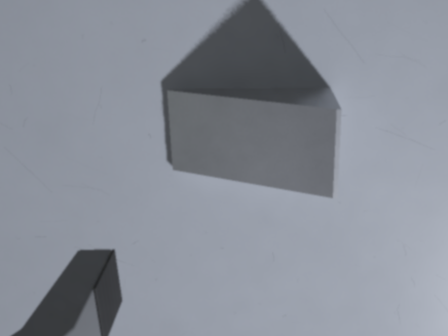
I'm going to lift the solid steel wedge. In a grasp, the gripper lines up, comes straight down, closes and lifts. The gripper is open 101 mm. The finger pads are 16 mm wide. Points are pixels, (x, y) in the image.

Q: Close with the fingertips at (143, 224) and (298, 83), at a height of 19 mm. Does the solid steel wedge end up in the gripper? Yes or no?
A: No
